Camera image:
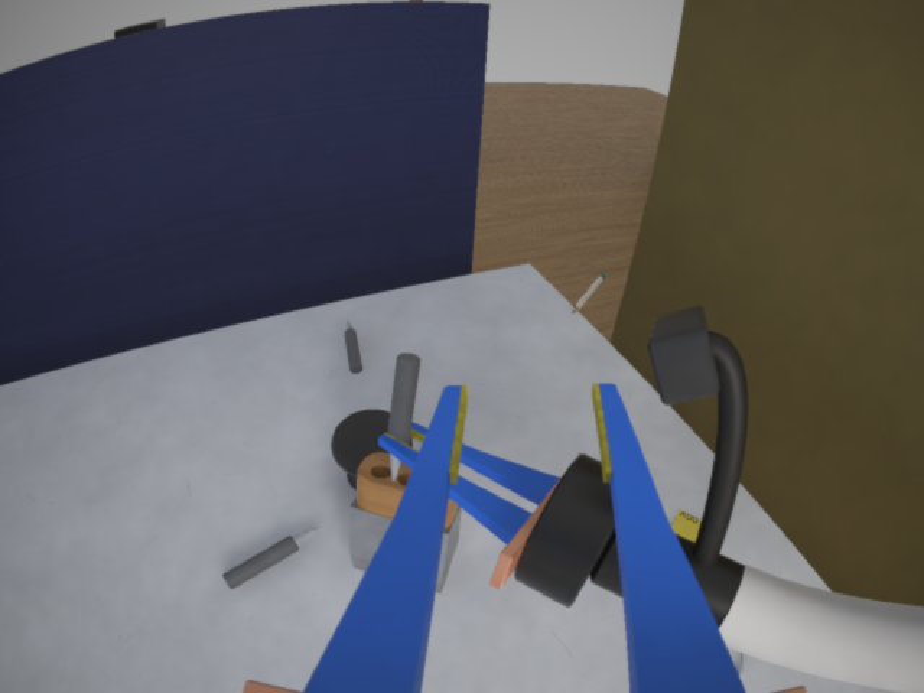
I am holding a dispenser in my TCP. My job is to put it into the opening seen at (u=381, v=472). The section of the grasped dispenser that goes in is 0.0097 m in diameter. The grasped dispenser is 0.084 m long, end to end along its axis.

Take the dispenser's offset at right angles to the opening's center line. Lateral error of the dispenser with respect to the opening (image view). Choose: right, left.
Right

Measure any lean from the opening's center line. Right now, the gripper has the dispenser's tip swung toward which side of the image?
Left

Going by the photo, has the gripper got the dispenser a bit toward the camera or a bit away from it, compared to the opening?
A bit toward the camera, 7.5 mm.

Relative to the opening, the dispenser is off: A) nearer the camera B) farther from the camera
A

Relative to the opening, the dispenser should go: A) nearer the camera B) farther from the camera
B
